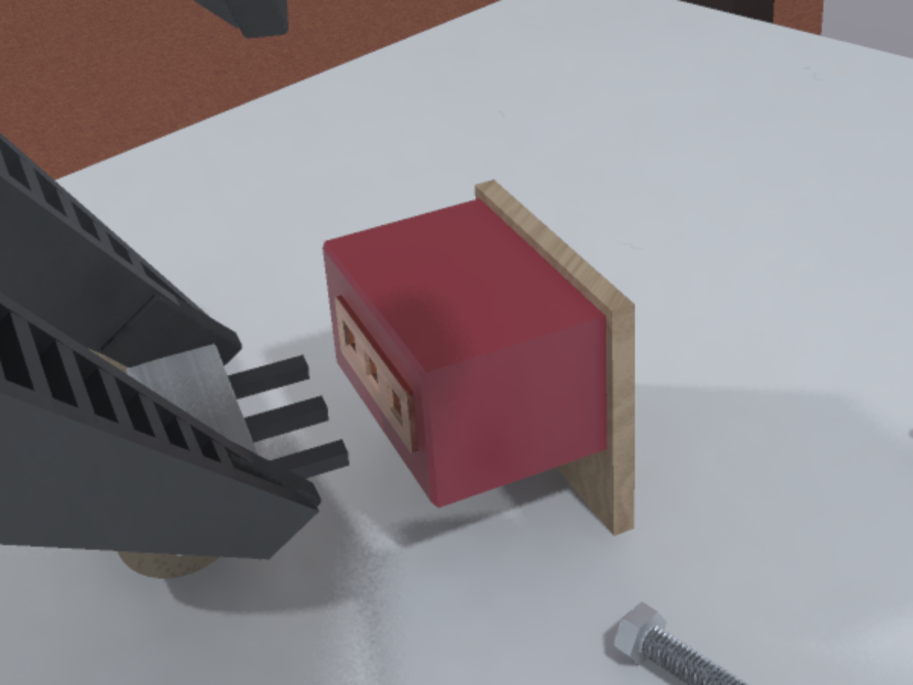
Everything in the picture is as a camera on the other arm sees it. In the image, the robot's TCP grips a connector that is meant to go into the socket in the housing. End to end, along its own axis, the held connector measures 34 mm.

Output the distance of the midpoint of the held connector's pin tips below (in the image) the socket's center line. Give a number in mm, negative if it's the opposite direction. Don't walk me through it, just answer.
4
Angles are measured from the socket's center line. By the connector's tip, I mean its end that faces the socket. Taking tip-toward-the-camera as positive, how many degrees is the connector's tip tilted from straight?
2 degrees
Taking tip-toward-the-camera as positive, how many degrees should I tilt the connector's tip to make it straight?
-2 degrees
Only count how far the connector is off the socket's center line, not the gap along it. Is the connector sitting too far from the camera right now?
No
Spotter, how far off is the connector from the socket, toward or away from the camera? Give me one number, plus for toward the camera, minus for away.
+2 mm
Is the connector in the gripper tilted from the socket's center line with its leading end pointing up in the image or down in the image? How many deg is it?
1 degree down
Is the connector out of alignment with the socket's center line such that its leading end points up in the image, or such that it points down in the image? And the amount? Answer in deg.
1 degree down
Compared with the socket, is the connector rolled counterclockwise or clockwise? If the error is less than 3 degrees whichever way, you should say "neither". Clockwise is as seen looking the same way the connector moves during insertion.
Clockwise
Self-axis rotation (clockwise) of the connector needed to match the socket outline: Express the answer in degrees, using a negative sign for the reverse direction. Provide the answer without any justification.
-10
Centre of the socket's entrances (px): [371, 371]
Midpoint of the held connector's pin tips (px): [325, 407]
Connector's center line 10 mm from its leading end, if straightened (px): [276, 423]
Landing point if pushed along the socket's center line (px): [379, 390]
